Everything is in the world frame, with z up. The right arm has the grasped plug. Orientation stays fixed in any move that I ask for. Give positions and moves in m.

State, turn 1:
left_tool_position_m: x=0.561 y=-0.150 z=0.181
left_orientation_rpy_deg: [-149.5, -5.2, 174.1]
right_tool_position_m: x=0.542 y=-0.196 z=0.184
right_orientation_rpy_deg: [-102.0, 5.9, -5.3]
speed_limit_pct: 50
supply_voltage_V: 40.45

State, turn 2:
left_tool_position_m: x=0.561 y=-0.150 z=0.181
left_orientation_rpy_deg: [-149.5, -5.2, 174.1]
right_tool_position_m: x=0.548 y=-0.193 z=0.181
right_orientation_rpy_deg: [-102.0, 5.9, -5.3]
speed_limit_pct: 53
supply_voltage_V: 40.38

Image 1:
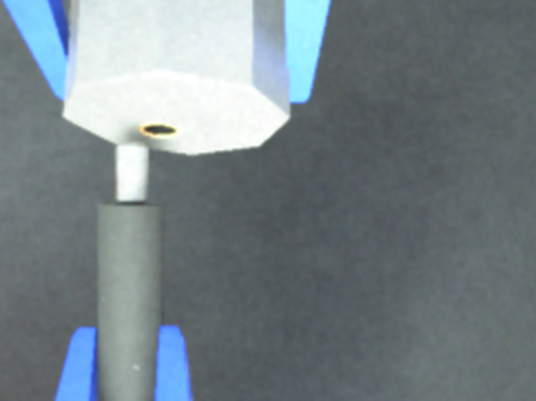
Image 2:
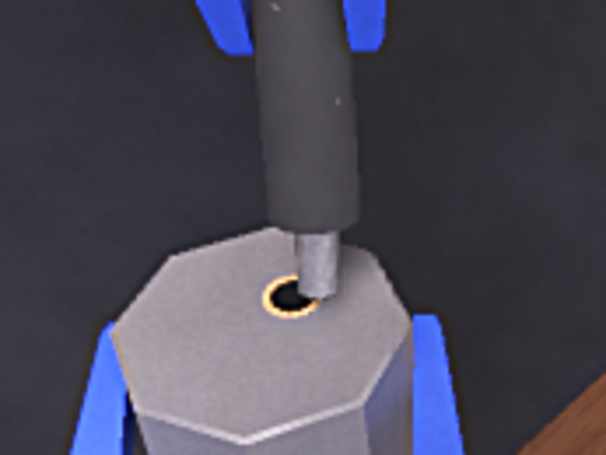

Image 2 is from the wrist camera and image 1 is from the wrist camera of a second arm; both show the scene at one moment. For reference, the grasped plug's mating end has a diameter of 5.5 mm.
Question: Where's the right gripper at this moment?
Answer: x=0.548 y=-0.193 z=0.181

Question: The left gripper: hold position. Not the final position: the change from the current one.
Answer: x=0.000 y=0.000 z=0.000

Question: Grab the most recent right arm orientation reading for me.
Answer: [-102.0, 5.9, -5.3]
